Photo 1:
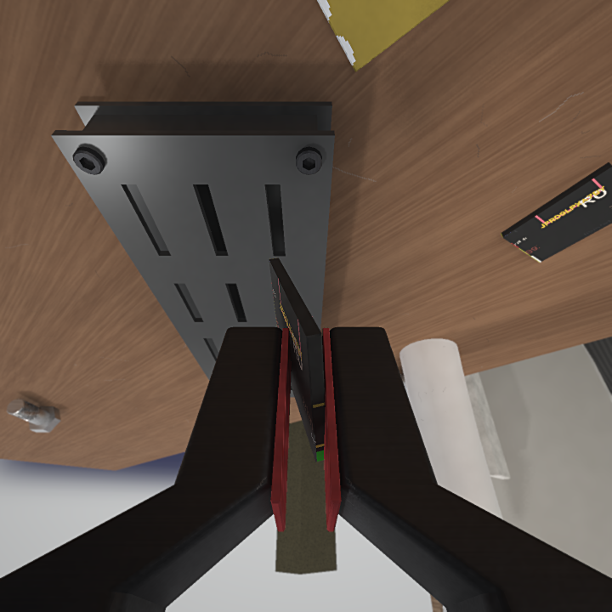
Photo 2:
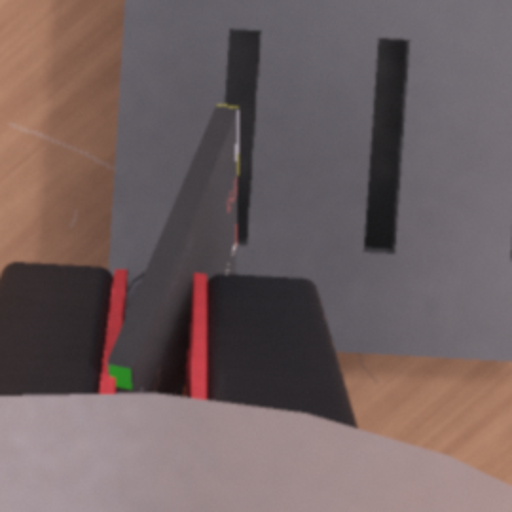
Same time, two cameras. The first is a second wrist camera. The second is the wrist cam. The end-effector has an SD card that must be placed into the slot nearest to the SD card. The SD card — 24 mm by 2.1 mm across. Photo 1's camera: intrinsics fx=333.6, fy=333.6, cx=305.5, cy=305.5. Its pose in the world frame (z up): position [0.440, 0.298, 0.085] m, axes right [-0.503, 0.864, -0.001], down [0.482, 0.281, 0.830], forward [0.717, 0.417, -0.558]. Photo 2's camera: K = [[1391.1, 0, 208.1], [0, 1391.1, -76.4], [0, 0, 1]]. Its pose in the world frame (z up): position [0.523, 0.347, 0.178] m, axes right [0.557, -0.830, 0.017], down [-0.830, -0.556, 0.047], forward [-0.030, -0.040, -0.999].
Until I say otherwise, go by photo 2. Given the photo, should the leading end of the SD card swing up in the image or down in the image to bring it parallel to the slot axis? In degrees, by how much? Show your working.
Leading end at (227, 200)
20 mm back along its center line: (168, 355)
If it were straight, that would be at (234, 259)
The difference has a component of 107.0 px down in the image
At about 11.62 px/mm, that's 107.0 / 11.62 = 9.2 mm
Its tail end leans asin(9.2 / 20) = 27° that way, so its leading end points up in the image
Answer: Down, 27°

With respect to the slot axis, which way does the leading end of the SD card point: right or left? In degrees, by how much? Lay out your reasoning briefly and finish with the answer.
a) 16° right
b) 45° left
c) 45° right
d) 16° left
Leading end at (227, 200)
20 mm back along its center line: (168, 355)
If it were straight, that would be at (234, 259)
The difference has a component of 65.5 px left
At about 11.78 px/mm, that's 65.5 / 11.78 = 5.6 mm
Its tail end leans asin(5.6 / 20) = 16° that way, so its leading end points right
Answer: a

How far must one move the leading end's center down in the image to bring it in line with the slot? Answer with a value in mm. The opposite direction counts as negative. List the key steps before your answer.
Leading end at (227, 200), slot at (238, 137)
Gap along the axis ≈ 28.3 mm
Pushed straight in, it lands at (220, 142)
Its miss has a component of 4.5 px down in the image
Scale that way ≈ 8.38 px/mm
Offset = 4.5 / 8.38 = 0.5 mm
Answer: -0.5

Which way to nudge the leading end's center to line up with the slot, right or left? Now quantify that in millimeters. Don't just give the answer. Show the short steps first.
Leading end at (227, 200), slot at (238, 137)
Gap along the axis ≈ 28.3 mm
Pushed straight in, it lands at (220, 142)
Its miss has a component of 18.4 px left
Scale that way ≈ 8.45 px/mm
Offset = 18.4 / 8.45 = 2.2 mm
Answer: Right, 2.2 mm
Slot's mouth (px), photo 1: (276, 224)
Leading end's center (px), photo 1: (279, 308)
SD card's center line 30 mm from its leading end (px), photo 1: (314, 396)
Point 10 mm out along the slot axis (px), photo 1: (274, 251)
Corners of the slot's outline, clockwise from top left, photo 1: (264, 184), (280, 184), (285, 256), (273, 256)
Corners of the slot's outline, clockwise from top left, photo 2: (229, 28), (261, 30), (247, 245), (215, 243)
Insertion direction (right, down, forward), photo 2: [-0.02, -0.05, 1.00]
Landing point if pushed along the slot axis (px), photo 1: (283, 222)

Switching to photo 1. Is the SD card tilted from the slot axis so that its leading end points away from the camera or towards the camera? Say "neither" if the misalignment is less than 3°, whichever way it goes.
Away

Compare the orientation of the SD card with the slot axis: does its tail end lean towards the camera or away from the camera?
Towards
